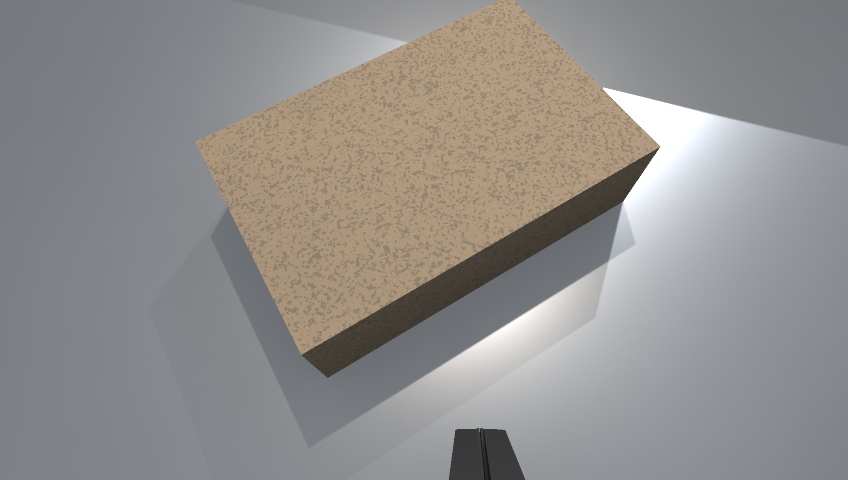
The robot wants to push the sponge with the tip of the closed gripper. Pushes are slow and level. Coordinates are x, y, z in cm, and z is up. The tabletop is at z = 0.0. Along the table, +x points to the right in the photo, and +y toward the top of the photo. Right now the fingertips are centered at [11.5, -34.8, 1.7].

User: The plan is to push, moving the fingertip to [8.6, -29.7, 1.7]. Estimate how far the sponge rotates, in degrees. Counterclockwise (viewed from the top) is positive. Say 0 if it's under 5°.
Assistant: -17

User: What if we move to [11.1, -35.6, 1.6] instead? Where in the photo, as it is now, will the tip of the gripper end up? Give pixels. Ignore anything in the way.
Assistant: [464, 470]

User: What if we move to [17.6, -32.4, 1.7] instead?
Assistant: [713, 333]
